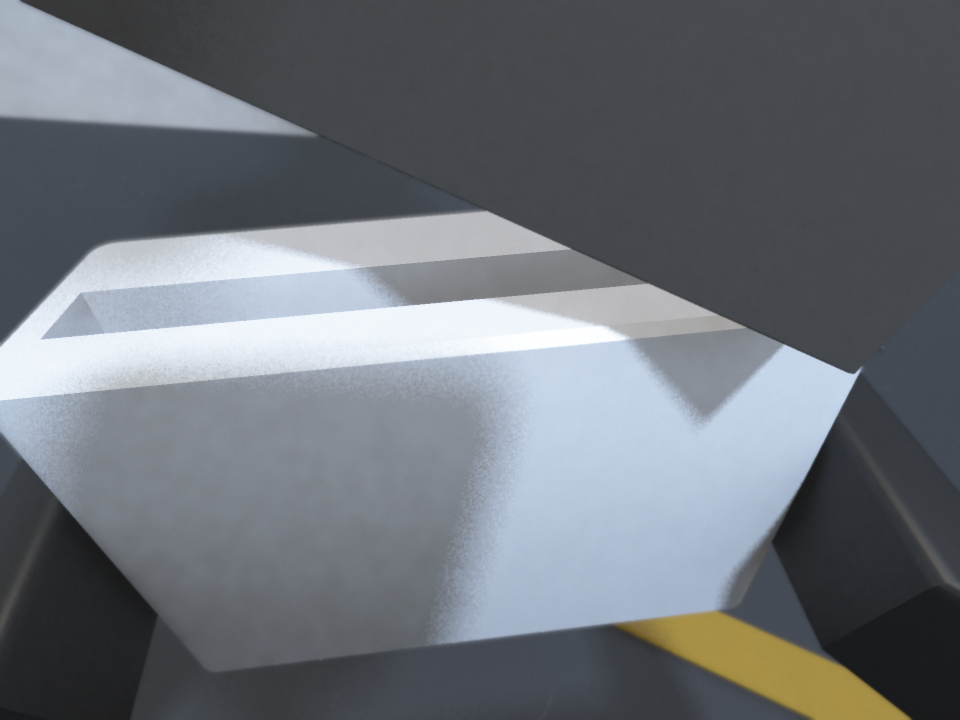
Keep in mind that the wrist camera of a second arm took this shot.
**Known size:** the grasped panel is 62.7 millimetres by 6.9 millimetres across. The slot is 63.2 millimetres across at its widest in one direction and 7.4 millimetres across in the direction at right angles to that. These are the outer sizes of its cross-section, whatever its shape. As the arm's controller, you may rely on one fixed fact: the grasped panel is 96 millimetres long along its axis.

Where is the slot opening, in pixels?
(420, 282)

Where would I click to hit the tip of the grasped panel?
(436, 168)

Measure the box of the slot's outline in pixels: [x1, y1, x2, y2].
[39, 234, 777, 339]

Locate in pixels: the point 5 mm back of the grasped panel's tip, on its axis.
(455, 98)

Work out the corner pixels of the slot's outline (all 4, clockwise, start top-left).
(81, 292), (738, 234), (777, 271), (39, 339)

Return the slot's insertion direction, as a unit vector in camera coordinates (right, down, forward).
[0.04, 0.77, 0.63]

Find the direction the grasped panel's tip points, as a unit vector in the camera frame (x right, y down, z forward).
[-0.31, 0.74, 0.60]

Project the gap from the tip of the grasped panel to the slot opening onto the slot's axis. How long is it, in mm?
12 mm

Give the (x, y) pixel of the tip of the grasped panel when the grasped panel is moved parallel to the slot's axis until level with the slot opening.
(448, 302)

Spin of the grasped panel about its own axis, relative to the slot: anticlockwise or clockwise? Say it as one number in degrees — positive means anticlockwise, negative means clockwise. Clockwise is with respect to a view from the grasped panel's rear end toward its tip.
-23

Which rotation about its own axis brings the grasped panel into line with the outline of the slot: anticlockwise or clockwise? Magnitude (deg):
23° anticlockwise

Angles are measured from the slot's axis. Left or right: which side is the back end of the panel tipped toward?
Right

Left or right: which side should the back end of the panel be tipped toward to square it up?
Left

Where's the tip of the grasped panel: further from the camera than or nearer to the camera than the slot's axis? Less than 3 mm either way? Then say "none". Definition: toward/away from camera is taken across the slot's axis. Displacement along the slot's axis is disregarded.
Nearer
